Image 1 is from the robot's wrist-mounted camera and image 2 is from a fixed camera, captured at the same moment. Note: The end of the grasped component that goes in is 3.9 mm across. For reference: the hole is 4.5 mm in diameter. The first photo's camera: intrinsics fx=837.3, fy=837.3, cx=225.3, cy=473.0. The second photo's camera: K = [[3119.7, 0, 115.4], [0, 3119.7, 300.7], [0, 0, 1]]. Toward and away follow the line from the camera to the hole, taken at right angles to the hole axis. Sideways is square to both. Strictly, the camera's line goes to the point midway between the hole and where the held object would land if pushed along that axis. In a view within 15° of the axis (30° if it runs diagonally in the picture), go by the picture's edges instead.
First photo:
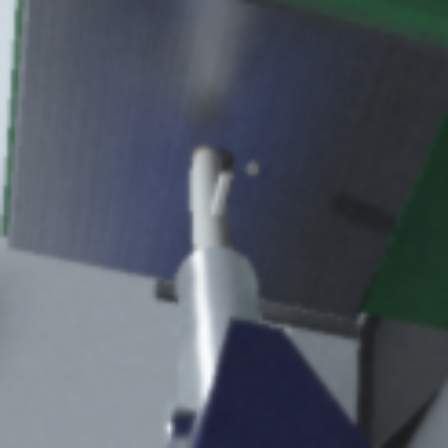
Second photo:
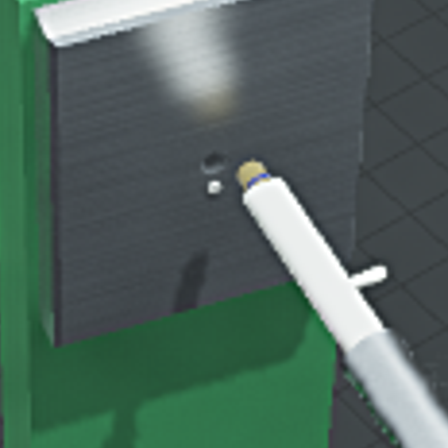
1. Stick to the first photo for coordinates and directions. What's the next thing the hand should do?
Tilt the grasped component's tail end 3 degrees to the left and 4 degrees further from the camera, pivoting on its tip. Shift the grasped component 0.3 cm to the right and 0.3 cm further from the camera. Then guide it straight in.
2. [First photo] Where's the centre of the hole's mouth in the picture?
(222,161)
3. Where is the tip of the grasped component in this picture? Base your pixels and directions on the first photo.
(204,158)
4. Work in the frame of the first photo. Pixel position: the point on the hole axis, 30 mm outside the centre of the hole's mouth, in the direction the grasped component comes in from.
(221,265)
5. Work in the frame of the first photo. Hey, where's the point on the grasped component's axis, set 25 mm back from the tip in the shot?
(211,234)
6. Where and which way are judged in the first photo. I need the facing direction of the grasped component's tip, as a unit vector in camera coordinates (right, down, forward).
[-0.05, -0.68, 0.74]
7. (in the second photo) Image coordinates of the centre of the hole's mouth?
(214,163)
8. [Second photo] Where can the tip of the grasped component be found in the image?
(248,170)
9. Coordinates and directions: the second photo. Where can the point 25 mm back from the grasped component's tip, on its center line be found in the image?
(329,290)
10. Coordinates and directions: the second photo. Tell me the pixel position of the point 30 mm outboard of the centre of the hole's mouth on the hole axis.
(293,305)
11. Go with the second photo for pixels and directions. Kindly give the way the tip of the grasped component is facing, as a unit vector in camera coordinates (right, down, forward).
[-0.43, -0.70, 0.57]
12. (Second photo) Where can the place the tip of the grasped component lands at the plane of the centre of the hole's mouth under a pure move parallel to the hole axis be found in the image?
(232,142)
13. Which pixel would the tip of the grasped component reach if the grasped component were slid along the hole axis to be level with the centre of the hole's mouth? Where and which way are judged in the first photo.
(205,140)
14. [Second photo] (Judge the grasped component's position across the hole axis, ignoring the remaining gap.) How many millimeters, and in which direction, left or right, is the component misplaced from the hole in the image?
4 mm, right
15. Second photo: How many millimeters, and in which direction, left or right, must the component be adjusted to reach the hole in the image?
4 mm, left
